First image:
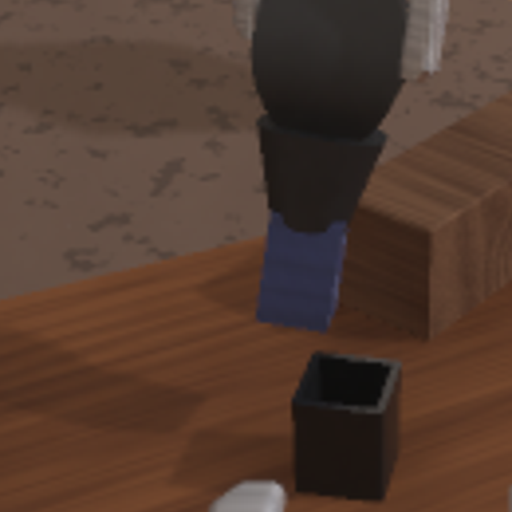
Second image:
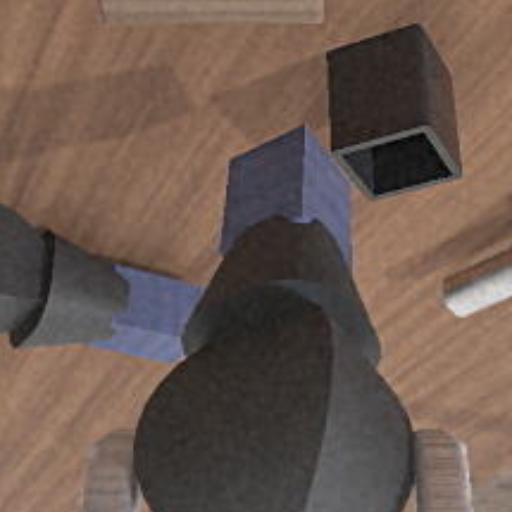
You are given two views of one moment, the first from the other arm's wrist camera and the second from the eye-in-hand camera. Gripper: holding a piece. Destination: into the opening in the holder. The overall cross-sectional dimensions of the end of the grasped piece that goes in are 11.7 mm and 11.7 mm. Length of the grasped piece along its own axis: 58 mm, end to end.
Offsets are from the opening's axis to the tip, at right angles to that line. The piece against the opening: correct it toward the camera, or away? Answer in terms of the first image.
toward the camera
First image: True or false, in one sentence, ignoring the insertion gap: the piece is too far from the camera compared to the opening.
True, it is too far from the camera.
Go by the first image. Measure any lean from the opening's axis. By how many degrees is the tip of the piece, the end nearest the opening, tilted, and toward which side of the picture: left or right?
9° to the left
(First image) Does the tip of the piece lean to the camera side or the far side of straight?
It leans to the camera side, by 15°.
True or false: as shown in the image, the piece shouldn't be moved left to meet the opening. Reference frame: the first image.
True
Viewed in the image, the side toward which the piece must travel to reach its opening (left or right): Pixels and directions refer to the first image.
Right
